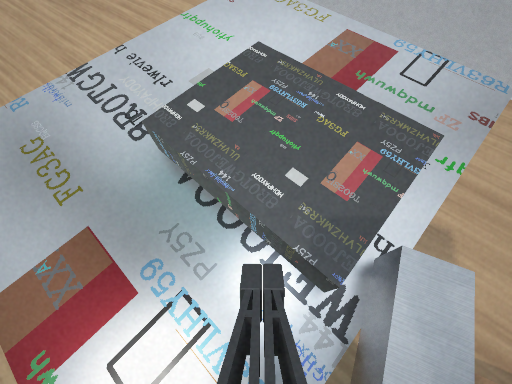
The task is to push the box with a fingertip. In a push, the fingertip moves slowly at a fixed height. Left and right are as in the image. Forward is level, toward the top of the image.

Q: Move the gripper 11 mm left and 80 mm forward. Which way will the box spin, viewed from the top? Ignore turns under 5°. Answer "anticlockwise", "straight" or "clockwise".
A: clockwise
